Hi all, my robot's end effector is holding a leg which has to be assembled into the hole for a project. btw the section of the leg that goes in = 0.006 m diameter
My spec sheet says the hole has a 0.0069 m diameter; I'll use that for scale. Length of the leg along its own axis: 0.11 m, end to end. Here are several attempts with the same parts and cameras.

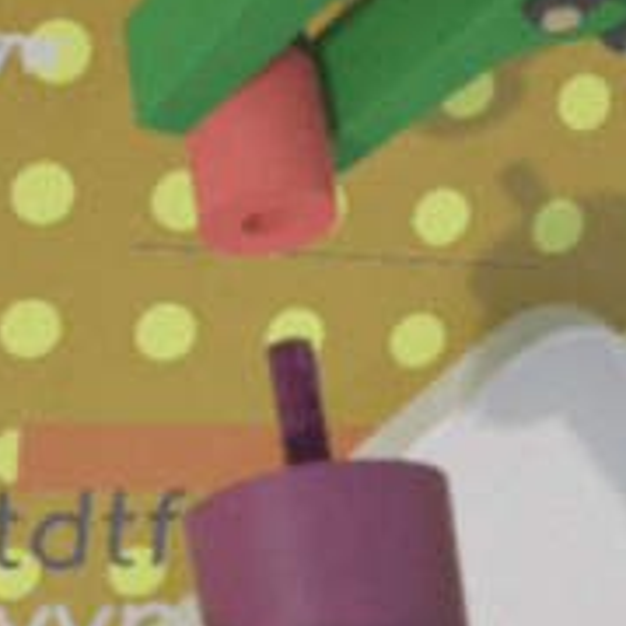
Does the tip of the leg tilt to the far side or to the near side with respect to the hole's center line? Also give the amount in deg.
Near side, 0.2 deg
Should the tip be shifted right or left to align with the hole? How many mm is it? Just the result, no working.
0.0 mm
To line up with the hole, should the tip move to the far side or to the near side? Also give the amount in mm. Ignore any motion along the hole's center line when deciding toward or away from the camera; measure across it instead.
Near side, 0.2 mm
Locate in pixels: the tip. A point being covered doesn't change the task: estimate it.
[289, 345]
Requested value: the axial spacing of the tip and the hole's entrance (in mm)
16.6 mm

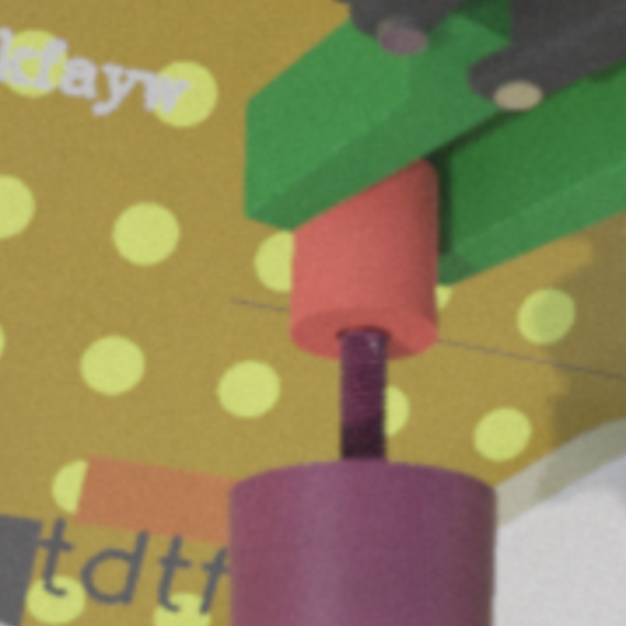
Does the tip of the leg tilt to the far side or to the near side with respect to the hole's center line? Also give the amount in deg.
0.0 deg
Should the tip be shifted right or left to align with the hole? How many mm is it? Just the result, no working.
0.0 mm
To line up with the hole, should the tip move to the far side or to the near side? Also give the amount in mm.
0.0 mm
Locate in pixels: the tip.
[363, 338]
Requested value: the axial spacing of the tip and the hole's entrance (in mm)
0.4 mm
